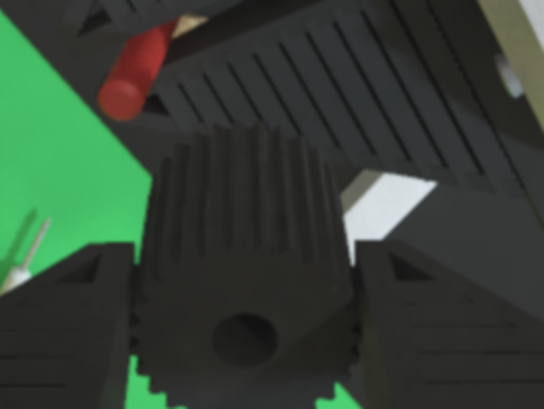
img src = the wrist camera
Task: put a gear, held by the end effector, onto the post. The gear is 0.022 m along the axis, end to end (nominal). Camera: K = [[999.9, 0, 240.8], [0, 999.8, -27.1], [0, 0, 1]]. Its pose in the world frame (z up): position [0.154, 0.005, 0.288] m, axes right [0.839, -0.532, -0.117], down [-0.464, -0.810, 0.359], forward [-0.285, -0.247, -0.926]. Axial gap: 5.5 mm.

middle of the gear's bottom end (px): (244, 204)
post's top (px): (118, 104)
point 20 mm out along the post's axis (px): (70, 203)
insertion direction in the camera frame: [0.12, -0.35, 0.93]
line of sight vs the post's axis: 31°
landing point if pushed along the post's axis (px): (249, 177)
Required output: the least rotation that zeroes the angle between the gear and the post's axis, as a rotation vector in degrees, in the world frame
[-4, -6, 0]
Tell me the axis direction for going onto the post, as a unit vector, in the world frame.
[0.00, 0.00, -1.00]
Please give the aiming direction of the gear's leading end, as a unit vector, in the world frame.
[-0.10, 0.06, -0.99]
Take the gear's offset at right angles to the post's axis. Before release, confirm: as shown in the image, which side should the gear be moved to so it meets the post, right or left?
Left
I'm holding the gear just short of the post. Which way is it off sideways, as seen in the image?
Right.
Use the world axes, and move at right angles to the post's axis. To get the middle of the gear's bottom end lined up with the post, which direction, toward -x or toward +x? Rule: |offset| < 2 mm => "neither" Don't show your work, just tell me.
-x
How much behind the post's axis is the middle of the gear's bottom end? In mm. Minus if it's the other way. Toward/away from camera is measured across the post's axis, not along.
4
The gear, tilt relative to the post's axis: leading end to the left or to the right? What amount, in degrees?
left, 7°
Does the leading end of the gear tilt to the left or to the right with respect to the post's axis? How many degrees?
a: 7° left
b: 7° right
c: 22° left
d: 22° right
a
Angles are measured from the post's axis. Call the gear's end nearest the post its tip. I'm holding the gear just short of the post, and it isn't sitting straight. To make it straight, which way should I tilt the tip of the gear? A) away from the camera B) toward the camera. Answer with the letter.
B
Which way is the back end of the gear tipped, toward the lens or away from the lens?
Toward the lens
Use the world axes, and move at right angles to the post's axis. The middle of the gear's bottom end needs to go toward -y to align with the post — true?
no
